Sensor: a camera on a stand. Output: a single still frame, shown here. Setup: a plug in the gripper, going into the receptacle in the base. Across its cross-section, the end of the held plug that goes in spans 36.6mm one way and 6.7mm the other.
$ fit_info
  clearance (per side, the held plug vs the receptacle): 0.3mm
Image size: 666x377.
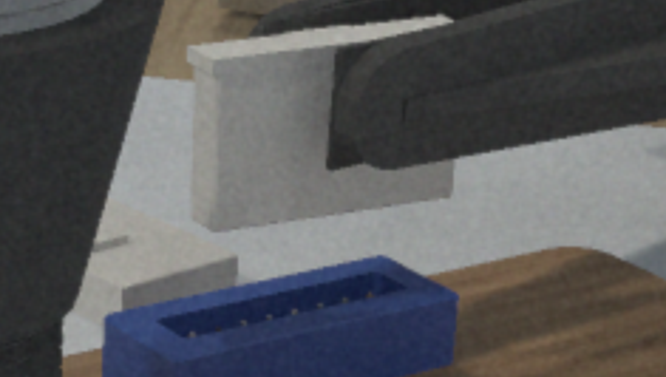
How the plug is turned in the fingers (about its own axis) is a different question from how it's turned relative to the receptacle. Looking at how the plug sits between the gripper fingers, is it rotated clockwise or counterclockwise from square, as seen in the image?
Clockwise
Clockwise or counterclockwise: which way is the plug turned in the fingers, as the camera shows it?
clockwise
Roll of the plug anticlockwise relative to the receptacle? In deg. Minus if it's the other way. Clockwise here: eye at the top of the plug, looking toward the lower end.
-7
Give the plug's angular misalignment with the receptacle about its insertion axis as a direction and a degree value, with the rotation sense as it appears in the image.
clockwise 7 deg
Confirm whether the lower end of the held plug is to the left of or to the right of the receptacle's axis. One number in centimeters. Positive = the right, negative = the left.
+0.4
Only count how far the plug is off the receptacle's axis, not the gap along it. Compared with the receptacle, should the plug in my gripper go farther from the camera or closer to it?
It should go closer to the camera.
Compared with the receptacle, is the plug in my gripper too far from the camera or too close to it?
It's too far from the camera.
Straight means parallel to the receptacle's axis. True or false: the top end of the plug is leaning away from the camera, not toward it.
True
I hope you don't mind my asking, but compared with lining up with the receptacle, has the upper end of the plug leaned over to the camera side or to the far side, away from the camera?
Far side
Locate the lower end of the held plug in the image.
[323, 208]
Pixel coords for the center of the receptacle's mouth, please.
[283, 304]
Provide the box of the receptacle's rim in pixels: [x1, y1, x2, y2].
[153, 271, 410, 339]
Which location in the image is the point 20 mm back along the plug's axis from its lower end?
[329, 61]
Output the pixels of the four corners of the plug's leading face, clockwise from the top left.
[188, 218], [427, 183], [454, 197], [212, 233]
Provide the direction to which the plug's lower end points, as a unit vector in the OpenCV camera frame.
[0.01, 0.92, 0.38]
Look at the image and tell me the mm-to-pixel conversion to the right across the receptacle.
7.5
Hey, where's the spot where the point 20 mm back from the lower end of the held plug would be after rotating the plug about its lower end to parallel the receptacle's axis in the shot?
[333, 63]
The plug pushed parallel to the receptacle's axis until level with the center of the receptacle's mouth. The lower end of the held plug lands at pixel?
[316, 301]
